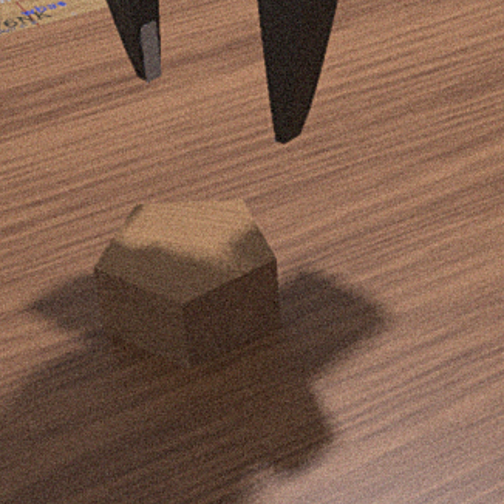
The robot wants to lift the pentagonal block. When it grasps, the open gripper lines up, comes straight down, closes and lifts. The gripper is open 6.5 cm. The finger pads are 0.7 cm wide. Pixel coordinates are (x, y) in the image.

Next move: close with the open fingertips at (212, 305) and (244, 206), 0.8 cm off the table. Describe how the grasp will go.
A finger hits the pentagonal block on the way in.
